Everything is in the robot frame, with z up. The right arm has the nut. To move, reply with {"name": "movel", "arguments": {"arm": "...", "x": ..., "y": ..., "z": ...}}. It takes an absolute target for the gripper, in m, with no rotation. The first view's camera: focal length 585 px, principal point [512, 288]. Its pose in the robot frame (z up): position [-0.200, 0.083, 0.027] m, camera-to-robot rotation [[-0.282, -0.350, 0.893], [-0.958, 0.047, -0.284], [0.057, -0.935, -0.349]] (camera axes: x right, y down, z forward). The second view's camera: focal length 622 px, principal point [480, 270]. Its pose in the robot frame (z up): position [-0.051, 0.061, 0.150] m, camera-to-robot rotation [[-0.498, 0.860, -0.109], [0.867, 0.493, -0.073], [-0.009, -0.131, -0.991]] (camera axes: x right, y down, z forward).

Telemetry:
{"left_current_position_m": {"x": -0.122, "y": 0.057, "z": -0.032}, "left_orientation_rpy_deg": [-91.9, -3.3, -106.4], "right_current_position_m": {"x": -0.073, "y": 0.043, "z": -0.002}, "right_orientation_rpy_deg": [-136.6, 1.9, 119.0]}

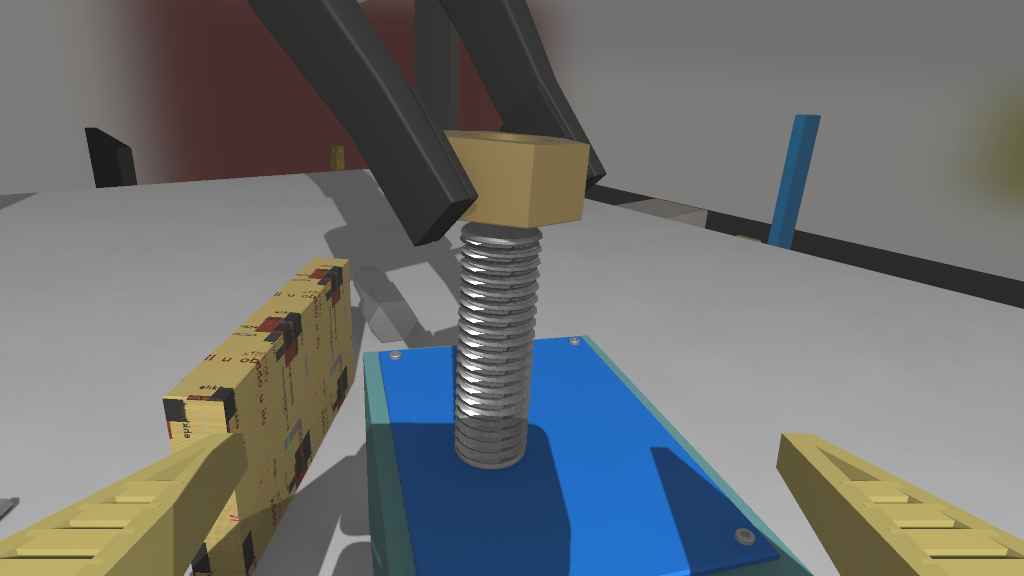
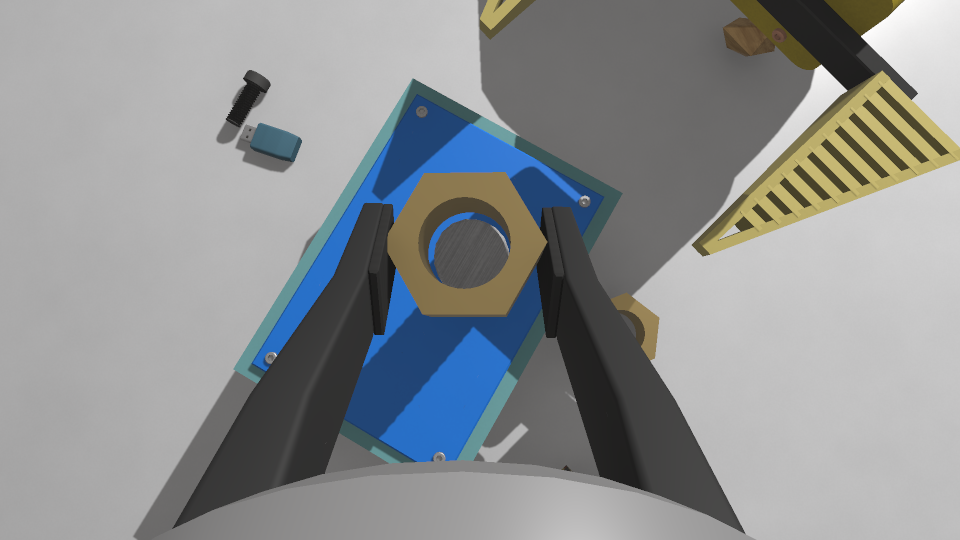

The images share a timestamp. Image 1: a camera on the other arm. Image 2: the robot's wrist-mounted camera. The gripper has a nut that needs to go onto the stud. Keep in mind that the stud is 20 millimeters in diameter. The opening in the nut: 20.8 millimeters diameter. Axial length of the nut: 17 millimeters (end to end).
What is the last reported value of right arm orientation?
[-136.6, 1.9, 119.0]

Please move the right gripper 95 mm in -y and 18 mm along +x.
{"name": "movel", "arguments": {"arm": "right", "x": -0.055, "y": -0.052, "z": -0.002}}
